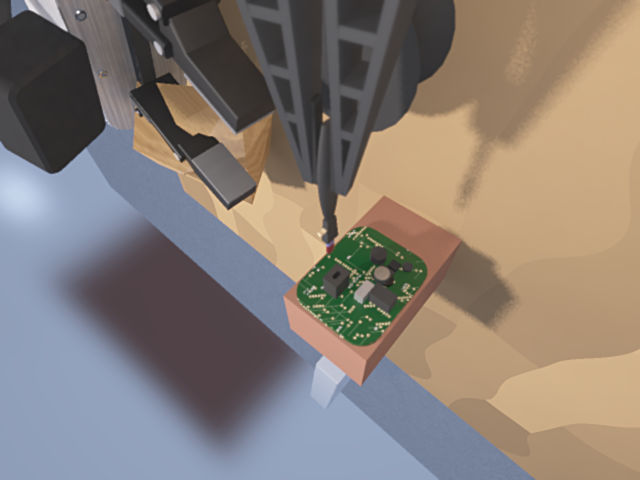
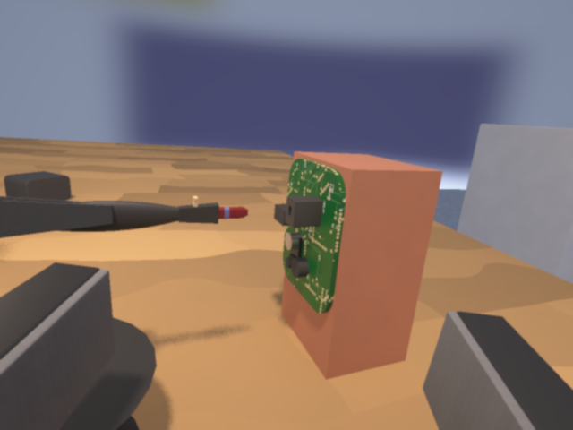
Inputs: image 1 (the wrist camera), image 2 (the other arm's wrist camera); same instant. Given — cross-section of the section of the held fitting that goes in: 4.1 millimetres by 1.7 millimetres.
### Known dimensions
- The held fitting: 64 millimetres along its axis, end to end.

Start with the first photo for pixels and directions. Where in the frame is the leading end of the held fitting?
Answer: (330, 252)
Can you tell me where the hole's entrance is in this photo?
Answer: (336, 275)
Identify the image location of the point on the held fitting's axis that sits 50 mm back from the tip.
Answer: (328, 160)
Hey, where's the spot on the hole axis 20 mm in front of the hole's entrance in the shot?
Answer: (336, 249)
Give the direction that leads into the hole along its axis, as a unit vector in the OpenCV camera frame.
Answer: [0.03, 0.57, 0.82]
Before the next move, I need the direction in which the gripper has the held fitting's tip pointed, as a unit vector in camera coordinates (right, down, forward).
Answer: [0.03, 0.57, 0.82]
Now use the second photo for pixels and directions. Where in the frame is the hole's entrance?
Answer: (289, 211)
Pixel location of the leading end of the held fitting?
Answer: (247, 212)
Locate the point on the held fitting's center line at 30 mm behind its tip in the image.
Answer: (152, 215)
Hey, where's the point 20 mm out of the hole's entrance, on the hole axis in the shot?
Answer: (235, 213)
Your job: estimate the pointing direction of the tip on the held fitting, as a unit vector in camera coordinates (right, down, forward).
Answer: [0.93, -0.03, 0.38]
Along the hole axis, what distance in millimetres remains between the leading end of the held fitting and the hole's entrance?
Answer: 16.6 mm
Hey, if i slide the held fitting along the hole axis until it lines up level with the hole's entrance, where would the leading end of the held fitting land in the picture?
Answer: (292, 210)
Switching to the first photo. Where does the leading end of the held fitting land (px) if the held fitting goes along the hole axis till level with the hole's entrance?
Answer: (330, 273)
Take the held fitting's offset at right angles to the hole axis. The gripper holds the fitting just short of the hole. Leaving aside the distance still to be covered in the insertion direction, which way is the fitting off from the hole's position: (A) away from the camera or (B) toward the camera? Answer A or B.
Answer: A
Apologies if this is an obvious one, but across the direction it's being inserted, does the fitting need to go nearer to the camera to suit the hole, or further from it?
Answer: nearer
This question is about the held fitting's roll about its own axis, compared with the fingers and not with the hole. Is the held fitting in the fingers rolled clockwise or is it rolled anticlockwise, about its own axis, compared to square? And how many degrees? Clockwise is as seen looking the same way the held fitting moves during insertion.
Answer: Clockwise, 16°
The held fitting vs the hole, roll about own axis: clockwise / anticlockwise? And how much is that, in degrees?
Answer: Clockwise, 4°
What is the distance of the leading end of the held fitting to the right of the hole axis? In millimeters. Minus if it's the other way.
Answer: -2.7
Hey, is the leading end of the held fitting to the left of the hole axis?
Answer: Yes
